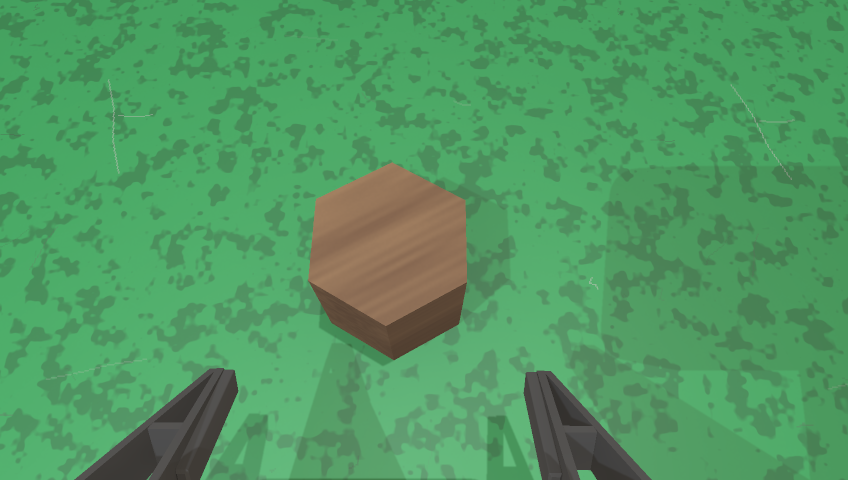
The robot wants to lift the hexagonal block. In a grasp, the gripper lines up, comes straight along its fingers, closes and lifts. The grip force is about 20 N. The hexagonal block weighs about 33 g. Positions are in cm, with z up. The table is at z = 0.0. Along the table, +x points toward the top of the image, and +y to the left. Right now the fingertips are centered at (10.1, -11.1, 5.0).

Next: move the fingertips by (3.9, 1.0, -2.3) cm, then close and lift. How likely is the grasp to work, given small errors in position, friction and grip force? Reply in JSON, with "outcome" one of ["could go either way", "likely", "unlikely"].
{"outcome": "could go either way"}

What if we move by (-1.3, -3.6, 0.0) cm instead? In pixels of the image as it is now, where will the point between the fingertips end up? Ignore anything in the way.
(550, 442)

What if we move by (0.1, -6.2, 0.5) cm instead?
(675, 370)

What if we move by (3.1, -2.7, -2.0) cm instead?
(491, 275)
